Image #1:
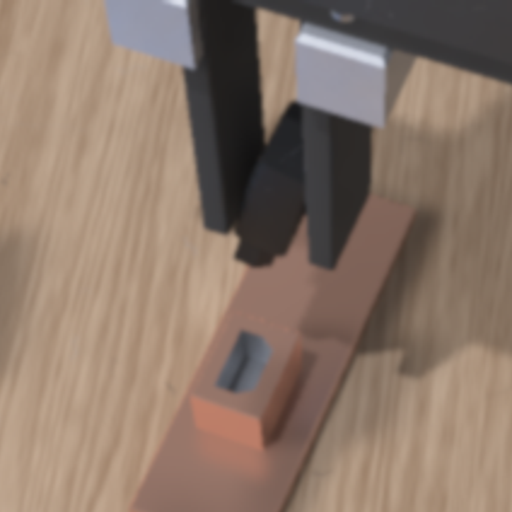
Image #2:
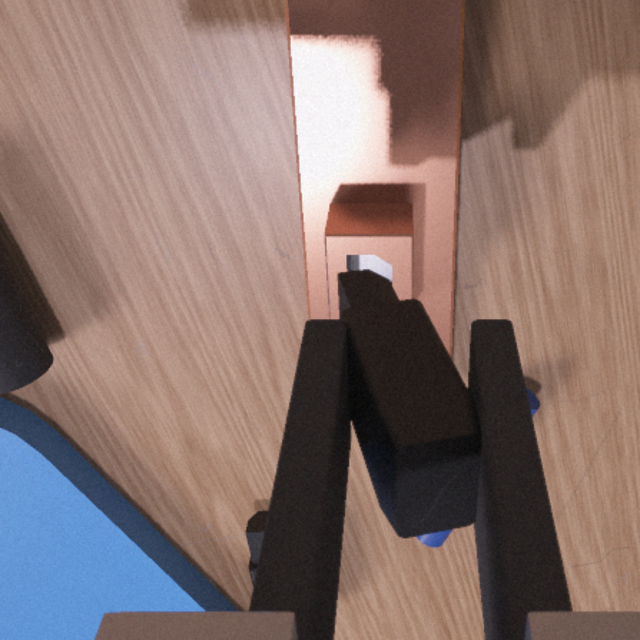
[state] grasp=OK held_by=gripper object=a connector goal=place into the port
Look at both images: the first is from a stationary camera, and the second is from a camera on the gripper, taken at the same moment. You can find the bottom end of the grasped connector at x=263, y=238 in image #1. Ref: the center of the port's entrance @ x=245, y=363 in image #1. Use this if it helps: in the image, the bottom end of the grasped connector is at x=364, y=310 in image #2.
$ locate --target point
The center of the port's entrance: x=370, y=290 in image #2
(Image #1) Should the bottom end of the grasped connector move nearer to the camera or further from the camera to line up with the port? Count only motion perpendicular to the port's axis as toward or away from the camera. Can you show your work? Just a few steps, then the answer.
Image #1: tip at x=263, y=238, port at x=245, y=363
Image #2: tip at x=364, y=310, port at x=370, y=290
Let g be the gap along the axis, d the offset away from image #1's camera, and s the offset to the right in image #1
s ≈ 6.9 mm
In image #1 it looks 26.4 mm out along the axis: 0.5 g + 0.87 d - 0.02 s = 26.4
In image #2 it looks 3.2 mm out along the axis: 0.48 g - 0.74 d - 0.48 s = 3.2
Solving: g = 32.1 mm, d = 12.0 mm
Answer: Nearer
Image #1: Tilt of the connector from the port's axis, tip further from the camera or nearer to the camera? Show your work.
Tip at x=263, y=238
30 mm back along its center line: x=289, y=173
If it were straight, that would be at x=256, y=154
The difference has a component of 19.4 px nearer to the camera
At about 4.14 px/mm, that's 19.4 / 4.14 = 4.7 mm
Its rear end leans asin(4.7 / 30) = 9° that way, so its tip points further from the camera
Answer: Further
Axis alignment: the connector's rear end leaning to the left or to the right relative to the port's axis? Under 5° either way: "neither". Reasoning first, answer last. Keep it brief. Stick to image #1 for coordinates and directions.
Tip at x=263, y=238
30 mm back along its center line: x=289, y=173
If it were straight, that would be at x=256, y=154
The difference has a component of 30.8 px to the right
At about 4.97 px/mm, that's 30.8 / 4.97 = 6.2 mm
Its rear end leans asin(6.2 / 30) = 12° that way, so its tip points to the left
Answer: Right
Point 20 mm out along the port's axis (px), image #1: x=240, y=319
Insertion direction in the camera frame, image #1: [0.05, 0.38, 0.92]
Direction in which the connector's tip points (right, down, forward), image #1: [-0.17, 0.24, 0.96]
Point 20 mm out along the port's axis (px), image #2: x=366, y=342
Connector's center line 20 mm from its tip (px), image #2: x=394, y=381
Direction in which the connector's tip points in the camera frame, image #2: [-0.26, -0.59, 0.77]
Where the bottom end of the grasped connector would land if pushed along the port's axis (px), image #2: x=370, y=227
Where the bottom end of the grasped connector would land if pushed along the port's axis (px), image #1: x=270, y=316
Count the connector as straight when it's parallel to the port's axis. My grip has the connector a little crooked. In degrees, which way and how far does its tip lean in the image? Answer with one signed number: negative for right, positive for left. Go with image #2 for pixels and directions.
15°
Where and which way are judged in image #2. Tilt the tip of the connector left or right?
Right
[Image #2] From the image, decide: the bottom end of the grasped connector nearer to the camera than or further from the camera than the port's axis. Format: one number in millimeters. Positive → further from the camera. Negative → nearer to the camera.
-13.9
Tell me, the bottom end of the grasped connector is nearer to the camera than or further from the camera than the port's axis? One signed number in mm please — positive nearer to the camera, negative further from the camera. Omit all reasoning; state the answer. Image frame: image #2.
+13.9
